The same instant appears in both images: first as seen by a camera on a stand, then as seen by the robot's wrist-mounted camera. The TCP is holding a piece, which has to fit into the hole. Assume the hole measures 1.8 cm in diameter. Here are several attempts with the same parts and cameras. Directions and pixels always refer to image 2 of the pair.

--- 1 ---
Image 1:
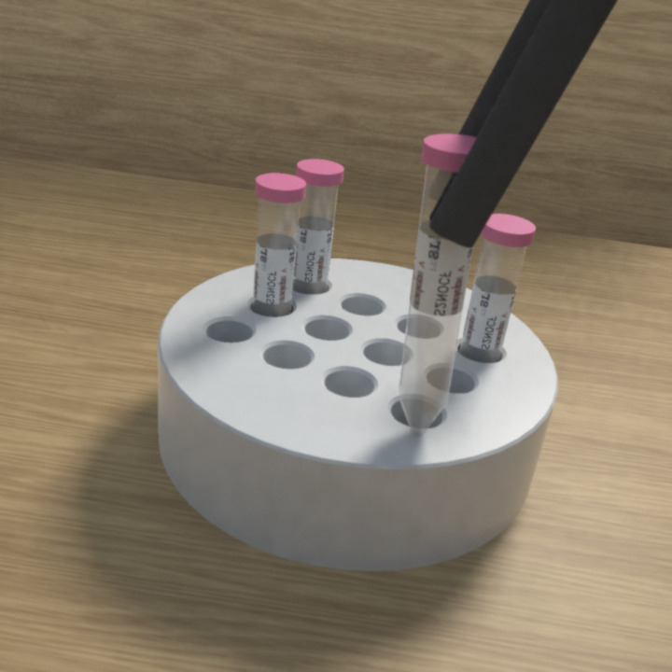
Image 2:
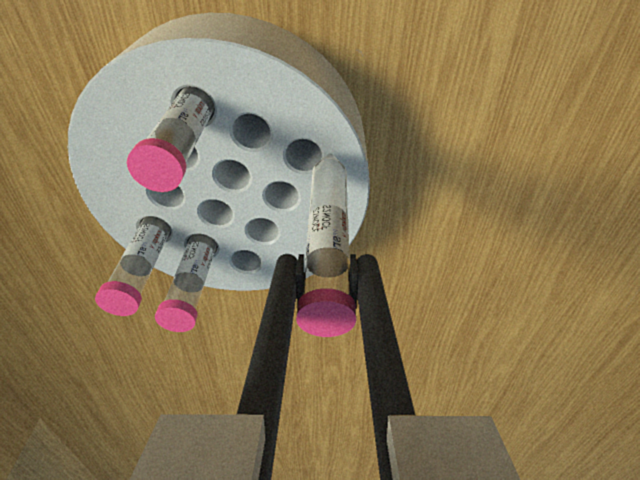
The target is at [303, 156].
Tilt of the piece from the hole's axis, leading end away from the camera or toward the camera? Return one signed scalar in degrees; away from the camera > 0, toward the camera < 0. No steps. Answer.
-2
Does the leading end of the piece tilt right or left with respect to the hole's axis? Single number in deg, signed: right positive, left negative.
0
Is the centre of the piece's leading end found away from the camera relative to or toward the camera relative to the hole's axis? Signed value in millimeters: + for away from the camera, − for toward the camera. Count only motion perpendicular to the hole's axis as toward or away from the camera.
-0.9
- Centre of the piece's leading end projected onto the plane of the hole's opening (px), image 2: [329, 156]

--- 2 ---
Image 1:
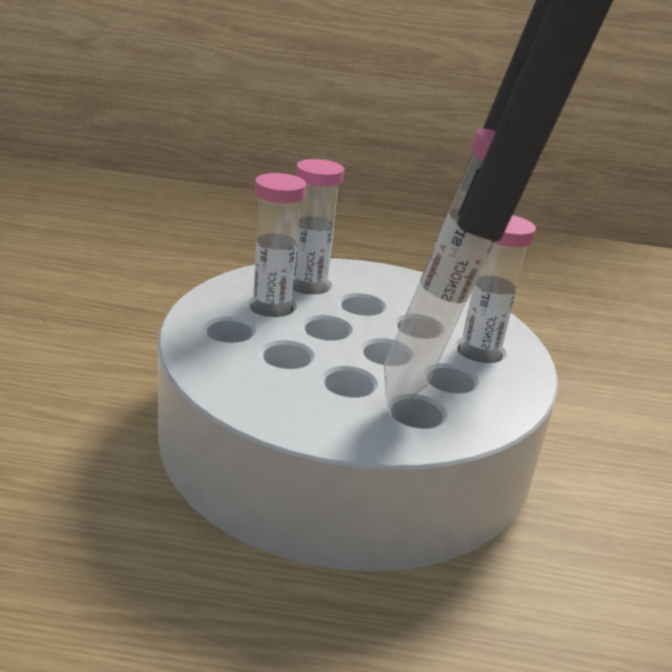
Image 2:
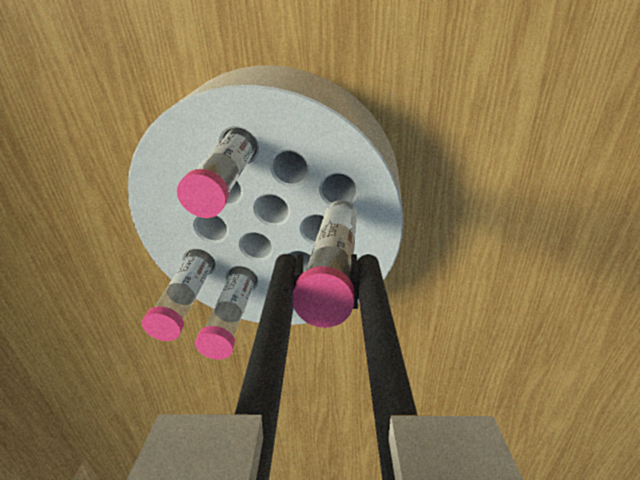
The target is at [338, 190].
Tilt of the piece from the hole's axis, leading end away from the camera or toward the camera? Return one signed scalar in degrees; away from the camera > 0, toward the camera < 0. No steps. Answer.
+12
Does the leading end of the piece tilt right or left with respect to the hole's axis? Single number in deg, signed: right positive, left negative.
+2
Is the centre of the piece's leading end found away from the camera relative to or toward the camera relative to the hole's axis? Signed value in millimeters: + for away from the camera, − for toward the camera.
+8.4
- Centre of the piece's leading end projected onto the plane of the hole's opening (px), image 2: [343, 205]

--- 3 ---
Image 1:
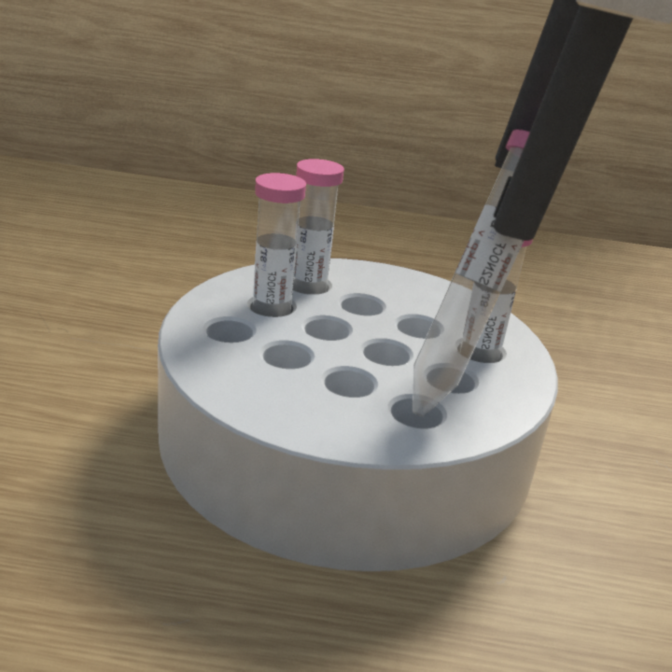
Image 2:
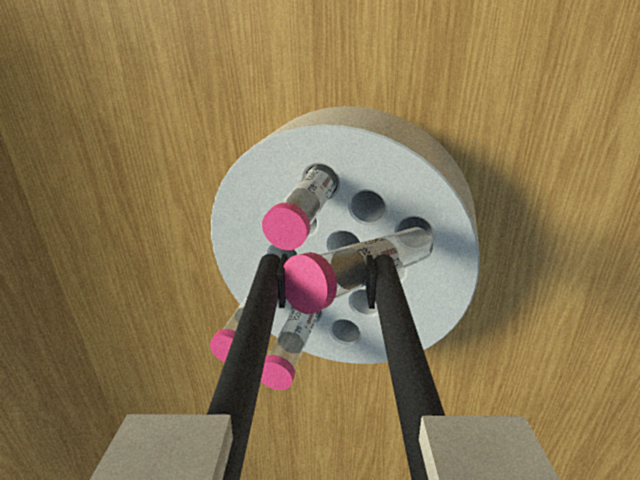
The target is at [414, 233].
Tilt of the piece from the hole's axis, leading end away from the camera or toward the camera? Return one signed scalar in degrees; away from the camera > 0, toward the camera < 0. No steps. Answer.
+16
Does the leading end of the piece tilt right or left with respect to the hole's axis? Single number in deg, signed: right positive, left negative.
+23
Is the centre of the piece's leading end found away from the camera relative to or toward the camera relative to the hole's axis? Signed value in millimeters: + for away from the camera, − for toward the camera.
+0.1
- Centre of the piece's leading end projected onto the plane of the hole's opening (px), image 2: [430, 235]

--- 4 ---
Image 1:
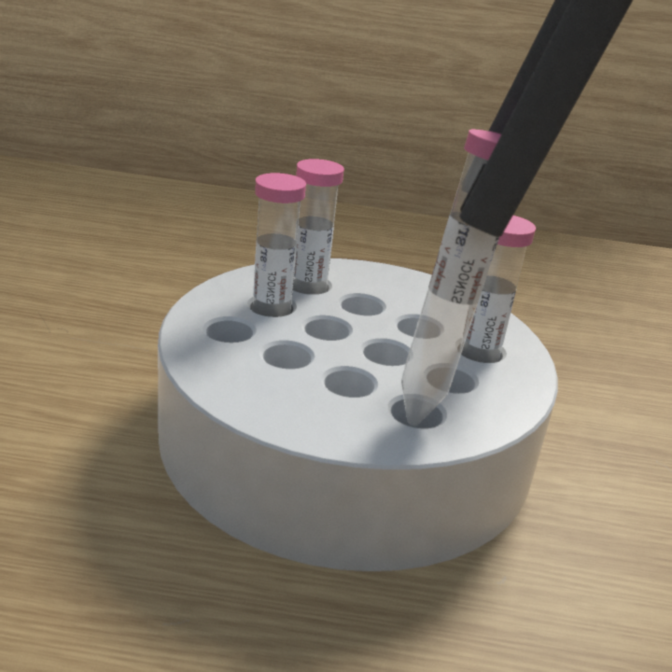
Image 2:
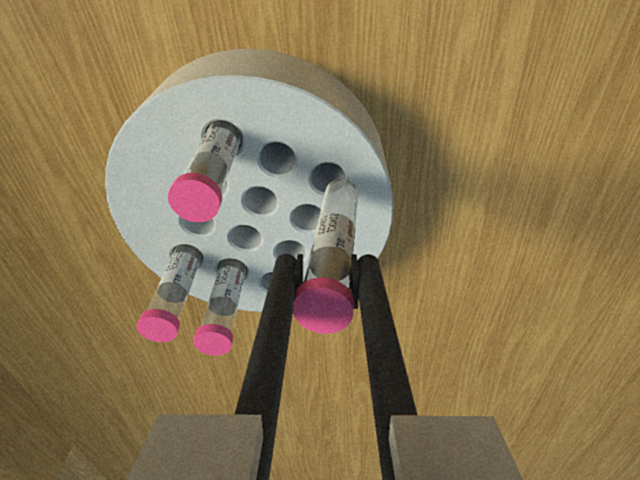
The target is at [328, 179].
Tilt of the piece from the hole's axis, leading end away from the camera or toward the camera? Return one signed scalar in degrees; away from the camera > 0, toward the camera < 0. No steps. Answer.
+6
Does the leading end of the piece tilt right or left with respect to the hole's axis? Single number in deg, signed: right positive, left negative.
+5
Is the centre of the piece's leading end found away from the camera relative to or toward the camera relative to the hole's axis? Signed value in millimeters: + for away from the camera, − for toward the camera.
+1.3
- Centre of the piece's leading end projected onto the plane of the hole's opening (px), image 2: [343, 181]

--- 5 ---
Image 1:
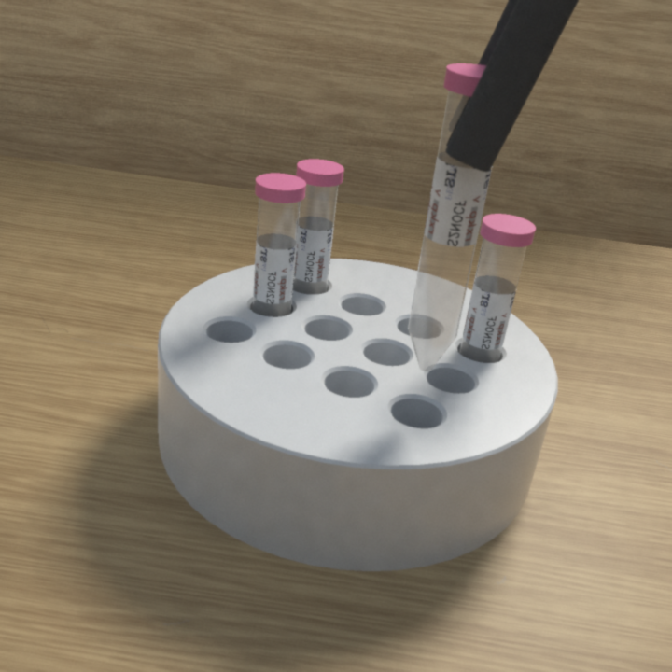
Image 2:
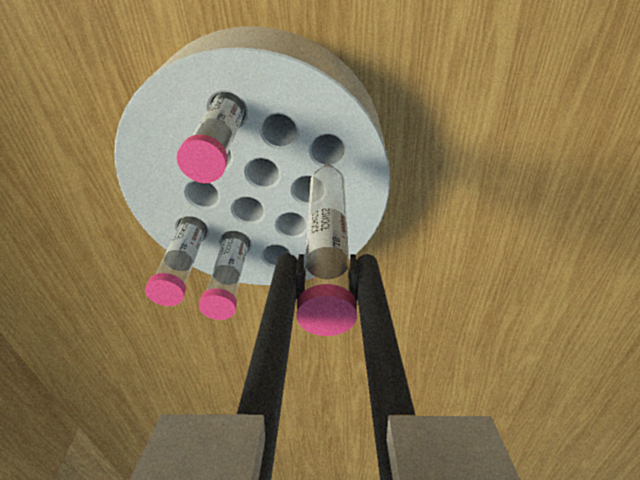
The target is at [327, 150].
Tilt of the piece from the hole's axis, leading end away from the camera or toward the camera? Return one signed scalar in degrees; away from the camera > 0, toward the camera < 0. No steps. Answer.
0
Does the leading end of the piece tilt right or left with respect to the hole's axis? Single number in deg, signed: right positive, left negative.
0
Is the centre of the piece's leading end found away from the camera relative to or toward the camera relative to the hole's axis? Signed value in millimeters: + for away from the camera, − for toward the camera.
0.0
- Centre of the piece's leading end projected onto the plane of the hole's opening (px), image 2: [327, 150]

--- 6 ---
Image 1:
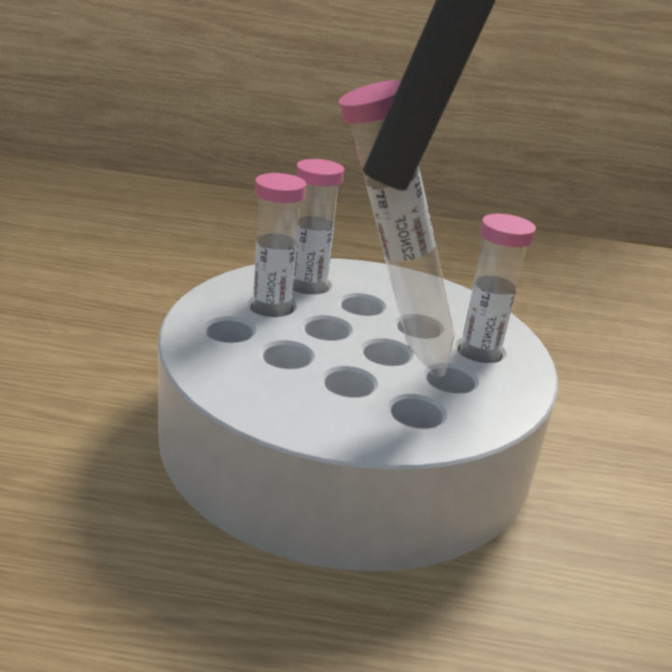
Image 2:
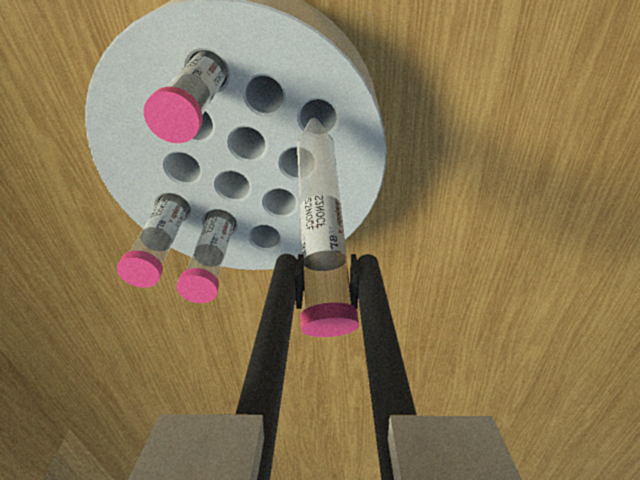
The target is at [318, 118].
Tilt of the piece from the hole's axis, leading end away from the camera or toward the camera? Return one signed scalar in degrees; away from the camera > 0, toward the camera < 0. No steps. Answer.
-20
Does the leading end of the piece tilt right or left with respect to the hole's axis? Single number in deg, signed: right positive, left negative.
-6
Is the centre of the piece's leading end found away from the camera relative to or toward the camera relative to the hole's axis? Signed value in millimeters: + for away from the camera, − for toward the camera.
-4.7
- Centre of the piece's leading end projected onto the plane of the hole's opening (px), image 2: [314, 108]
